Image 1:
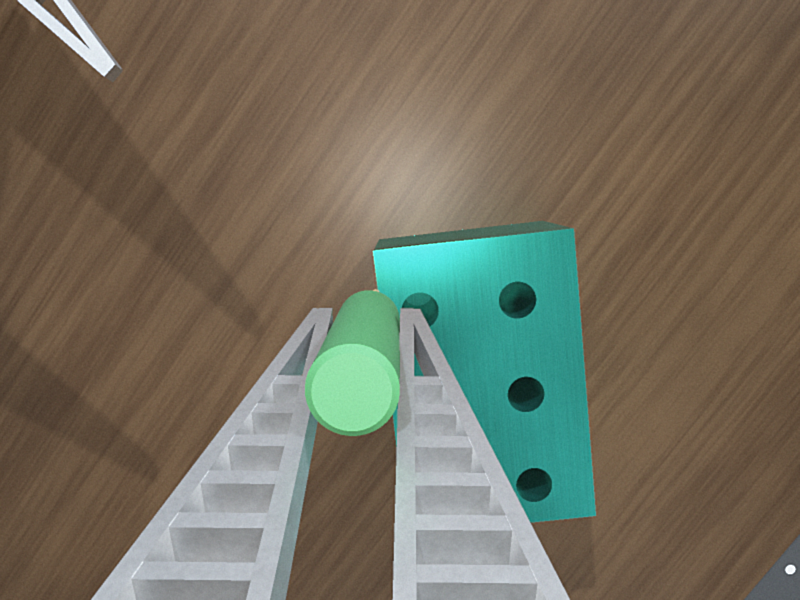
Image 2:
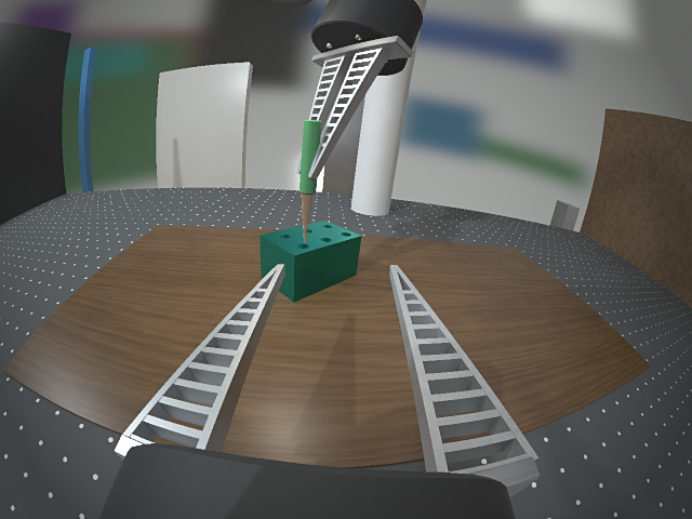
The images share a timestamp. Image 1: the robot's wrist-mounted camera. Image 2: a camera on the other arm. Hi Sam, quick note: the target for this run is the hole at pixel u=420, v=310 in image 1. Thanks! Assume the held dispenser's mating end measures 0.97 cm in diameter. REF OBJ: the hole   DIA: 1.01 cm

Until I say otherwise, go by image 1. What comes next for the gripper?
Shift the held dispenser 11.6 mm right and 6.2 mm down in the image. Then slide it straight in.
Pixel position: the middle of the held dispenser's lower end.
[375, 292]
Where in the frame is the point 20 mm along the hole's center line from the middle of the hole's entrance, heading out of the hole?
[421, 324]
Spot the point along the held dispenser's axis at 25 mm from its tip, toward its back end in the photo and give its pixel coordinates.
[371, 308]
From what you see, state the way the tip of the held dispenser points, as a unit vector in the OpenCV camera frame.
[0.00, -0.15, 0.99]
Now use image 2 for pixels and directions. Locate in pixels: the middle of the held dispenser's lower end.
[305, 242]
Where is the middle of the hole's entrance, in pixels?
[303, 246]
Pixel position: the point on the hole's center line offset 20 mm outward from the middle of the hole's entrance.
[304, 223]
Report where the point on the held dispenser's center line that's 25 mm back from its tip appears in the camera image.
[306, 212]
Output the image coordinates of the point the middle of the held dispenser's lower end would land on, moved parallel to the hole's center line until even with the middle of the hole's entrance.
[304, 252]
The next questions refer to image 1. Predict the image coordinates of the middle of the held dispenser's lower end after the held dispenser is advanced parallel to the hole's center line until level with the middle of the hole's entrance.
[377, 288]
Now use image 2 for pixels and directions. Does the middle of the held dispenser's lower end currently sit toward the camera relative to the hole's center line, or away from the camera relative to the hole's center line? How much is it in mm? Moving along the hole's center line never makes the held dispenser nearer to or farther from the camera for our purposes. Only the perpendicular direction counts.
13.1 mm toward
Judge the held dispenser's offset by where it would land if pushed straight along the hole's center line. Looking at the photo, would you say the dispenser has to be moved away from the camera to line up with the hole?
Yes
